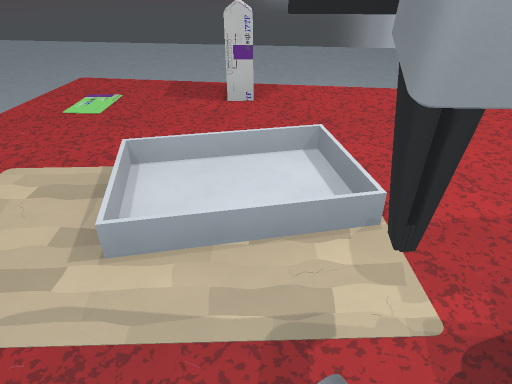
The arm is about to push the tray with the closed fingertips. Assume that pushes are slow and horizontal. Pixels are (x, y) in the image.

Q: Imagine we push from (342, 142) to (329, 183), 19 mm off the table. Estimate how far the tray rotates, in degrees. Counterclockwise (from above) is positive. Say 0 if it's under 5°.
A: -19
